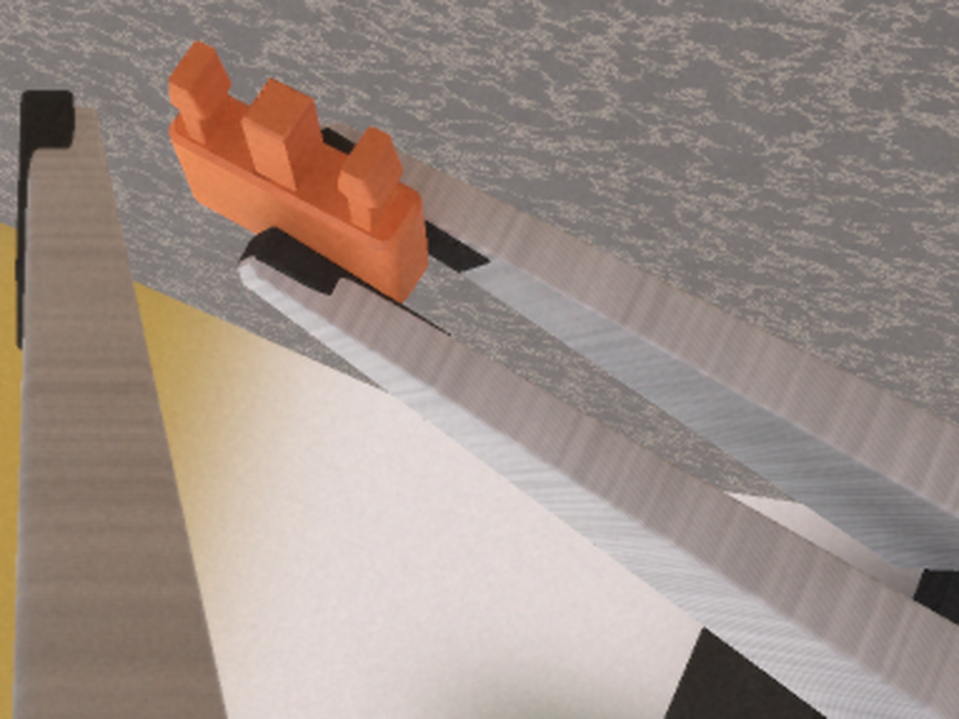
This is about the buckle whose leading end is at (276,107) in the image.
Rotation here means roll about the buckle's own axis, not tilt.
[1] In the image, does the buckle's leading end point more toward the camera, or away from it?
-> toward
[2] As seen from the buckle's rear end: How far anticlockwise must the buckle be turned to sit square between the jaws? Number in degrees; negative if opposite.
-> -5
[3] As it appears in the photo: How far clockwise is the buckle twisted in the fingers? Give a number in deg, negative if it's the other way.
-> 5
